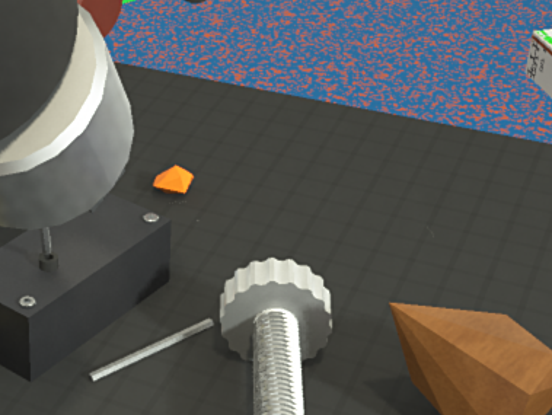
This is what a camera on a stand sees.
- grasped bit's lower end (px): (46, 251)
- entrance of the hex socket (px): (48, 256)
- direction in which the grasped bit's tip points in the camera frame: [0.13, 0.54, 0.83]
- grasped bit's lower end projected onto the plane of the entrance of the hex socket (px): (47, 256)

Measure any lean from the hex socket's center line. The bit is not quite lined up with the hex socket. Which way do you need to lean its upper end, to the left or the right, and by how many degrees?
To the right, 2.8°

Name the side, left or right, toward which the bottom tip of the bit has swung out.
right

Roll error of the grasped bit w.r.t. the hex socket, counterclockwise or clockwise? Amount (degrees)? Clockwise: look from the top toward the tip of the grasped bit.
Unclear from this view: somewhere between 54.0° clockwise and 9.0° counterclockwise. A closer look or another angle would help.

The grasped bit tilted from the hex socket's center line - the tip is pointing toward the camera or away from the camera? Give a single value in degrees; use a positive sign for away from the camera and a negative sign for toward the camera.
25.3

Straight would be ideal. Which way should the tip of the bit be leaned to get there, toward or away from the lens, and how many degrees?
Toward the lens, 25.3°
